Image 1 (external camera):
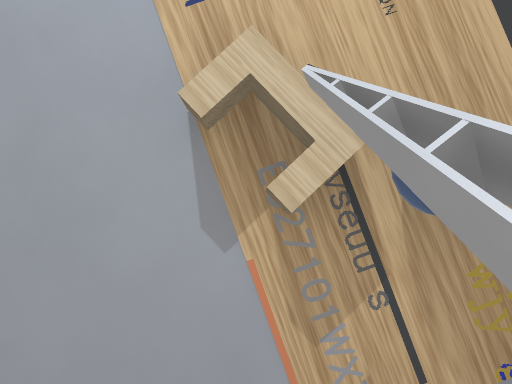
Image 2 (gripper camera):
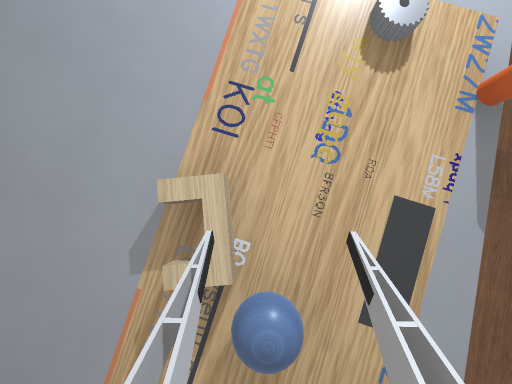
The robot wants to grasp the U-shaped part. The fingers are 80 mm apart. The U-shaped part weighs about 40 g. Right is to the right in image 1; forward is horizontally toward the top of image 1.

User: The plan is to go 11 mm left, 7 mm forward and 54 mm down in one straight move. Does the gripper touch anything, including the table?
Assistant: Yes
